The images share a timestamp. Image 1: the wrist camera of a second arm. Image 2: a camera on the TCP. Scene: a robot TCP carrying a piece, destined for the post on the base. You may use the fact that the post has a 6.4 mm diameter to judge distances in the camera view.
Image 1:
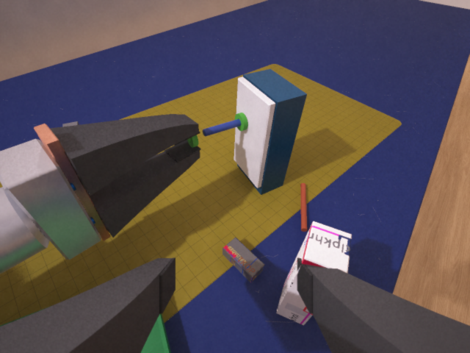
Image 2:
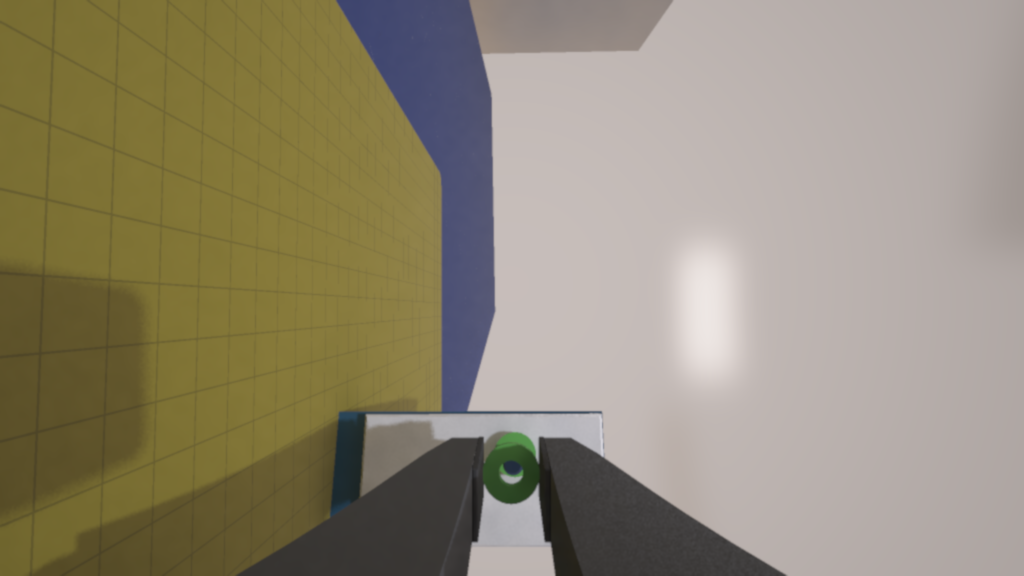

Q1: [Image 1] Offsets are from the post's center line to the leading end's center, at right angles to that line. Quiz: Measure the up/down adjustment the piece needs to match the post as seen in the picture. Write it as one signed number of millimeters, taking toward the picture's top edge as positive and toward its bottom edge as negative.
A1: +0.7 mm
